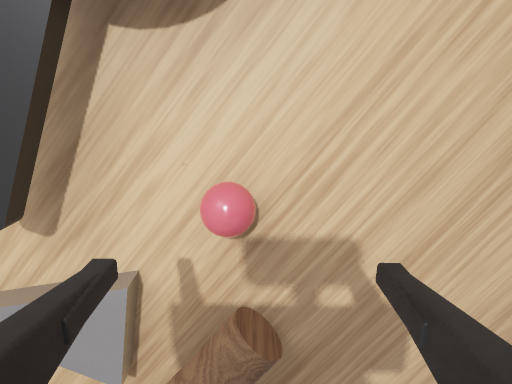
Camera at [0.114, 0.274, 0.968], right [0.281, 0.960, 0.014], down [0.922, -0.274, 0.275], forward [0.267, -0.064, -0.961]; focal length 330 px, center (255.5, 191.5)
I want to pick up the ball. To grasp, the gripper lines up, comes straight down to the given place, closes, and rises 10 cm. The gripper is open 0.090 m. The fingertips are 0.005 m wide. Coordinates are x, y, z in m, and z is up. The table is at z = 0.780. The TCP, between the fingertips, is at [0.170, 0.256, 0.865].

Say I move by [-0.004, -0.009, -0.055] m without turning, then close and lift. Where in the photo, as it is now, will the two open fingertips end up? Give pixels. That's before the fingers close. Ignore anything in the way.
[140, 211] and [318, 214]

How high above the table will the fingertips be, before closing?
0.030 m

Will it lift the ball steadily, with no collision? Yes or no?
No
